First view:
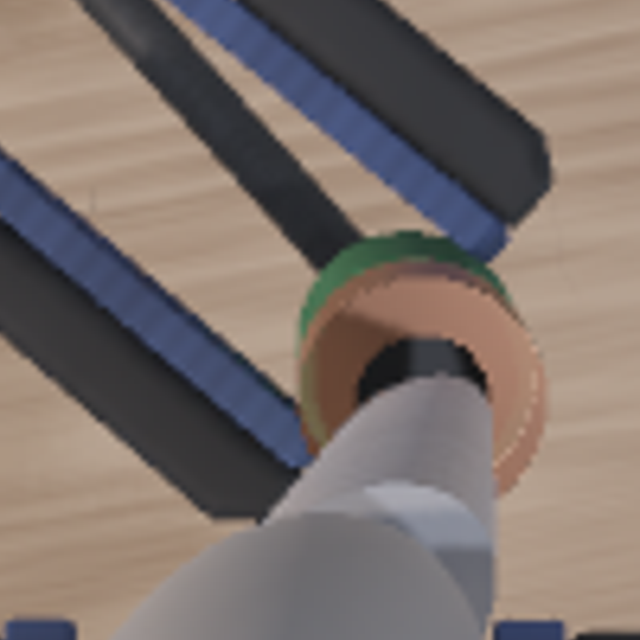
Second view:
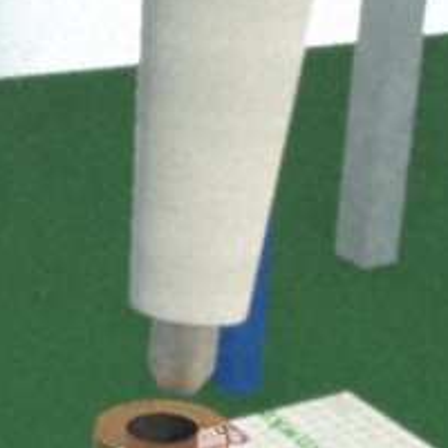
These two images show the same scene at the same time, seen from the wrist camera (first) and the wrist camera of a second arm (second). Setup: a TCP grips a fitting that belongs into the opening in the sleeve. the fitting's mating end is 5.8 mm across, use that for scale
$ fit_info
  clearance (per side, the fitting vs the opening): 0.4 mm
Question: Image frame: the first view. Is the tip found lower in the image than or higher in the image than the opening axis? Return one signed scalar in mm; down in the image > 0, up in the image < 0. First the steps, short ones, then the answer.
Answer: Tip at (411, 438), opening at (422, 401)
Gap along the axis ≈ 4.3 mm
Pushed straight in, it lands at (408, 424)
Its miss has a component of 23.3 px down in the image
Scale that way ≈ 20.09 px/mm
Offset = 23.3 / 20.09 = 1.2 mm
=> 1.2
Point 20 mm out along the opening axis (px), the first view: (438, 466)
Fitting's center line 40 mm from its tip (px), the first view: (339, 613)
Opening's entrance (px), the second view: (162, 427)
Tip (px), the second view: (178, 383)
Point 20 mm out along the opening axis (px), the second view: (169, 213)
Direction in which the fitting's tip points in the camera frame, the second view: [-0.10, 0.86, 0.50]
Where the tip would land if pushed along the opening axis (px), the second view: (176, 427)

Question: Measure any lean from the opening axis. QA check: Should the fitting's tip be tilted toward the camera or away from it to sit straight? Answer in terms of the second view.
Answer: The tip should be tilted 4° toward the camera.

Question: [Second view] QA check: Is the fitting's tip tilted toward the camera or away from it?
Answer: The tip is tilted 4° away from the camera.
